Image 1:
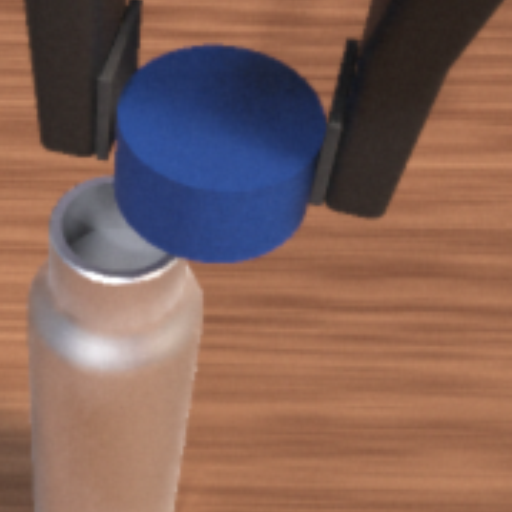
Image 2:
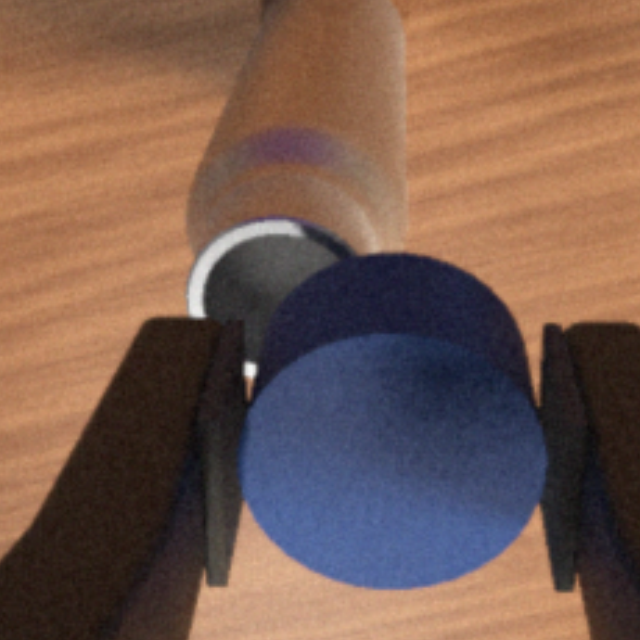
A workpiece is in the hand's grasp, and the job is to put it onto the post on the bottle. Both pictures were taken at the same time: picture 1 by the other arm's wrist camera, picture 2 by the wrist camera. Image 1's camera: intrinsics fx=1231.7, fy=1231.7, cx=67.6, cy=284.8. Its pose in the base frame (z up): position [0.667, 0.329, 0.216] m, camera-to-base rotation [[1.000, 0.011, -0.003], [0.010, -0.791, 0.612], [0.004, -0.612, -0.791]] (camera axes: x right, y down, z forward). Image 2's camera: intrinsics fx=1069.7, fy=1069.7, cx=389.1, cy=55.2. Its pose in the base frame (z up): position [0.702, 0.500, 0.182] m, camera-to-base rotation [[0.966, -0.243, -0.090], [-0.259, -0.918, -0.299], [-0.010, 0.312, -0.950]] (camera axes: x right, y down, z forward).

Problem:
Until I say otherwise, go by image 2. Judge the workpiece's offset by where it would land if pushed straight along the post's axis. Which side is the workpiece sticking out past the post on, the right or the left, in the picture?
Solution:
right

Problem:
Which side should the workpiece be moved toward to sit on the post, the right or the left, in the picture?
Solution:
left

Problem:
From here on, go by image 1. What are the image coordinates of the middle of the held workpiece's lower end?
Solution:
(210, 189)

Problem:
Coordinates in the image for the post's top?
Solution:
(119, 225)

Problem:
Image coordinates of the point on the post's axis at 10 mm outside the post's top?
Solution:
(122, 178)

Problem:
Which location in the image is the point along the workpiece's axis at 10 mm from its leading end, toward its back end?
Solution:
(218, 136)

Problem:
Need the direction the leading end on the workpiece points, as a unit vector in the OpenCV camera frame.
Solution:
[0.00, 0.61, 0.79]

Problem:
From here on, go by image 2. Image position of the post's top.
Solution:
(279, 303)

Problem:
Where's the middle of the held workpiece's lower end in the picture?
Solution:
(393, 370)

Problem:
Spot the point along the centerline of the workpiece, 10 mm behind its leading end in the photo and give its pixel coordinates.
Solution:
(392, 437)

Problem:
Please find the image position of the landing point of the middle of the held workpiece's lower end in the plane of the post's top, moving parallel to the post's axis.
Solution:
(393, 306)

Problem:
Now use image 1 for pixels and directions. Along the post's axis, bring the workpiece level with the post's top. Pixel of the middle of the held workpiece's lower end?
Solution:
(202, 244)

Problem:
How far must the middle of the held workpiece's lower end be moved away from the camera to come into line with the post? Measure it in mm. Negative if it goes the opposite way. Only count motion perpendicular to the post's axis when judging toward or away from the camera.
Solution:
+2.1

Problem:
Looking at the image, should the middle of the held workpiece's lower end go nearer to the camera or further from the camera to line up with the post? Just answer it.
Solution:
further
